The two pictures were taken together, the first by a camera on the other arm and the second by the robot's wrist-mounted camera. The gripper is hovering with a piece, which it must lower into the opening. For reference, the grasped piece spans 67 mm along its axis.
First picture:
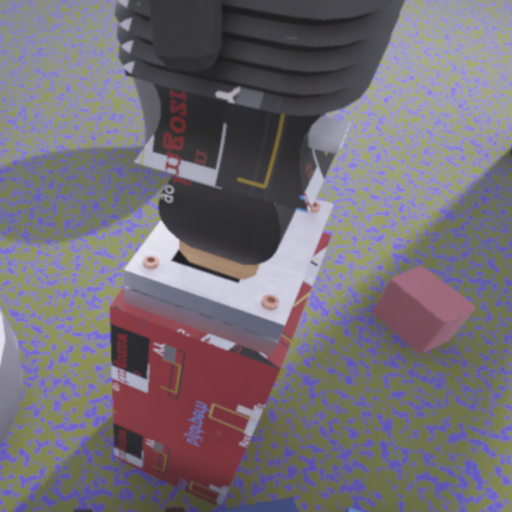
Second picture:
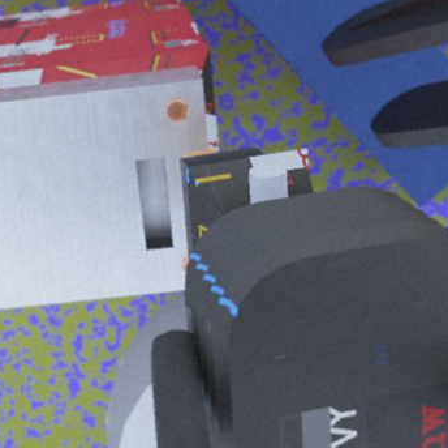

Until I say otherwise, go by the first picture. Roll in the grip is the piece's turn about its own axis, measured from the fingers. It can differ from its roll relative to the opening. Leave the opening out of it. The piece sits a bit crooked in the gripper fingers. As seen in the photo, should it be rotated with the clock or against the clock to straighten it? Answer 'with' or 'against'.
with
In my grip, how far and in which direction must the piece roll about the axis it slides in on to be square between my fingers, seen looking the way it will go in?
6° clockwise
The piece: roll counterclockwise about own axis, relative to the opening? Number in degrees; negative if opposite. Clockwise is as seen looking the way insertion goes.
-1
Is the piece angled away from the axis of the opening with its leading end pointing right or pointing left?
right
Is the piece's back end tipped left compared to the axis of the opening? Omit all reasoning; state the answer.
yes
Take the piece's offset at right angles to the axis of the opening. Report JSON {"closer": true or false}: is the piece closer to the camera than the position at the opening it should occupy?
{"closer": true}
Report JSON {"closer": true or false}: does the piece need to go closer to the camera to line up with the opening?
{"closer": false}
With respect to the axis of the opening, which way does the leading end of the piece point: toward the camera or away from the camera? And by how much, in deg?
away, 10°
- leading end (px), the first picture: (219, 264)
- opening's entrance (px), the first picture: (207, 265)
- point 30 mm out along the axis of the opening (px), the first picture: (225, 165)
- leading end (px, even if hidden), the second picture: (195, 192)
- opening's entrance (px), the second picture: (154, 204)
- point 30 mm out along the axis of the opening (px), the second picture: (162, 270)
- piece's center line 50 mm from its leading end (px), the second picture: (297, 317)
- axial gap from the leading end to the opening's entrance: 9 mm
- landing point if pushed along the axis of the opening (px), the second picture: (191, 177)
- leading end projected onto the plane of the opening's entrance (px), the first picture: (214, 289)
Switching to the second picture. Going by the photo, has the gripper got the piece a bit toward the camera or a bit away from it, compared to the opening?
A bit toward the camera, 4 mm.
